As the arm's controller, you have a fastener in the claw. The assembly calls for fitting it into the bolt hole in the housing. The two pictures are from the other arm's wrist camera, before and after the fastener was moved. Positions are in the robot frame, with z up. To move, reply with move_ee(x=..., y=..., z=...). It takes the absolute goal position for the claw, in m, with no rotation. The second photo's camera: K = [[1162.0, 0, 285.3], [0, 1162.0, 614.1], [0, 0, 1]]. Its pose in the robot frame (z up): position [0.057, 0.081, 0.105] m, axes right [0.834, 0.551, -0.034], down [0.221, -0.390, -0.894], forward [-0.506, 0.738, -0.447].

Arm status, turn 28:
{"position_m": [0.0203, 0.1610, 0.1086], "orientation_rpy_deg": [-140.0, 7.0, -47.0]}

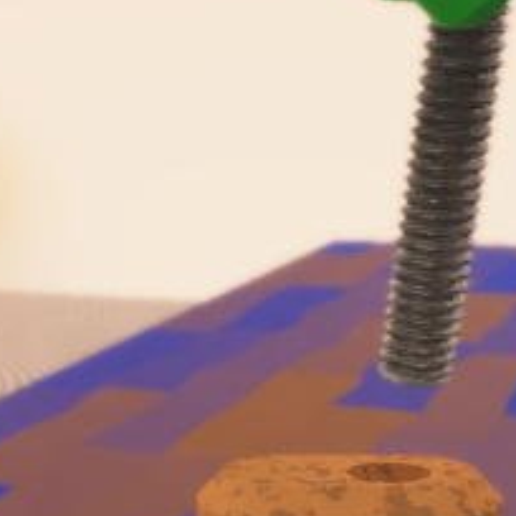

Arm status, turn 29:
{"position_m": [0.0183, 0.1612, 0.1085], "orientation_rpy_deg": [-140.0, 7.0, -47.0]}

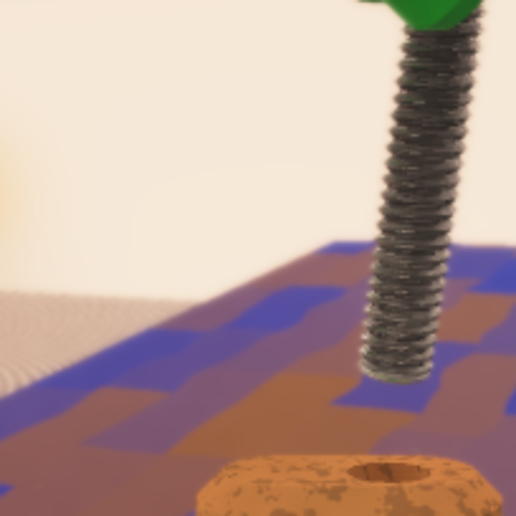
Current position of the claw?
[0.0183, 0.1612, 0.1085]
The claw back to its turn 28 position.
move_ee(x=0.0203, y=0.1610, z=0.1086)
